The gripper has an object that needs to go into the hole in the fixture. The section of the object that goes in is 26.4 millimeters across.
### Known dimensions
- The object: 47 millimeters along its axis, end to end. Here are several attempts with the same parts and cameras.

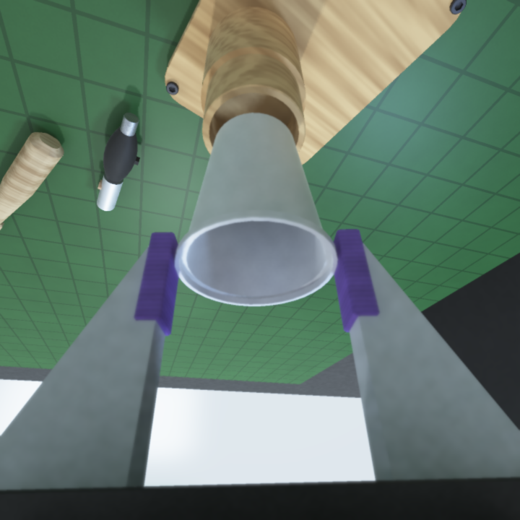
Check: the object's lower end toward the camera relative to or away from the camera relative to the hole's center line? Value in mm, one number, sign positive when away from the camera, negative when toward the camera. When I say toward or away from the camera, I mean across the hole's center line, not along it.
0.0
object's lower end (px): [254, 150]

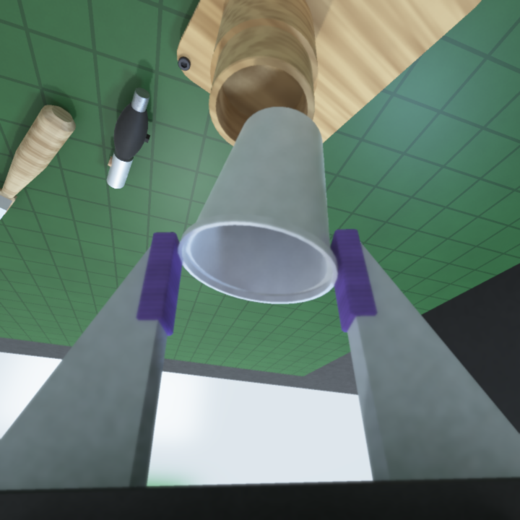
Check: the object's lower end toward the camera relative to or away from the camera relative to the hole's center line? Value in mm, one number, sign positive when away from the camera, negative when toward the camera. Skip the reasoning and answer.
3.3
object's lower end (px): [280, 144]

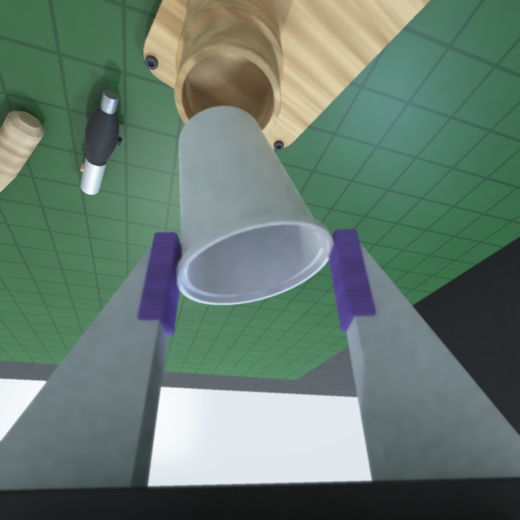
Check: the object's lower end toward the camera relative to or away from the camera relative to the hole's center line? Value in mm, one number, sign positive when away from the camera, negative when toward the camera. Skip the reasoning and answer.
5.1
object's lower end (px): [220, 143]

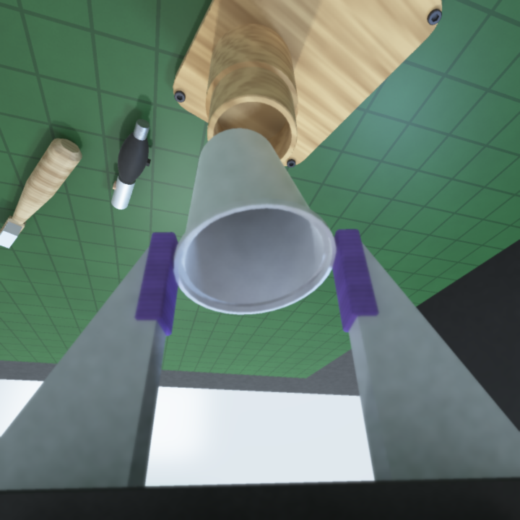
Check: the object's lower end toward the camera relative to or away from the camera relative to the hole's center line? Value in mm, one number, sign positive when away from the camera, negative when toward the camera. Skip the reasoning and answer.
-4.6
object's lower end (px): [238, 165]

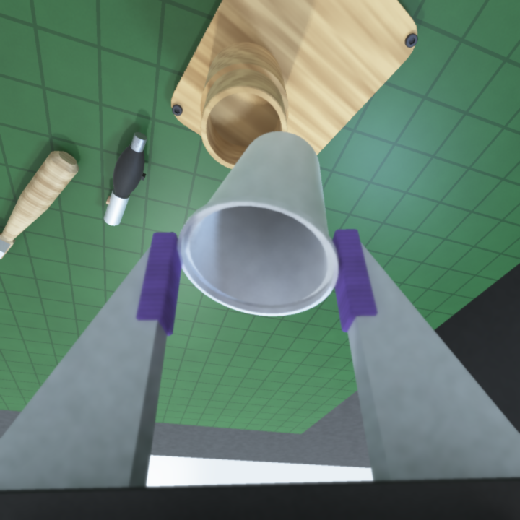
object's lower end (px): [280, 168]

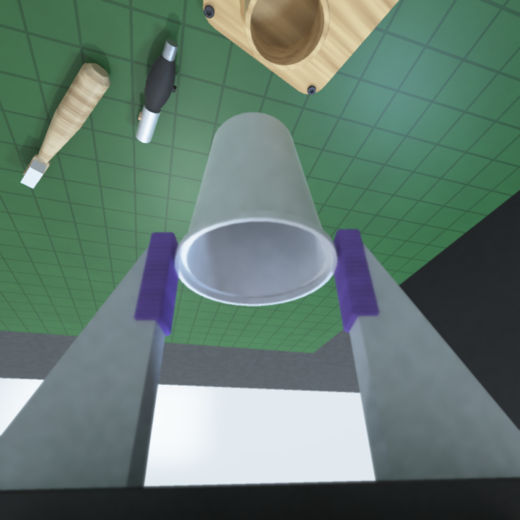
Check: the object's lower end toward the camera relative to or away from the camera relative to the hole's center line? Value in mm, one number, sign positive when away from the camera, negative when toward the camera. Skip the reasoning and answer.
9.0
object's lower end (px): [253, 149]
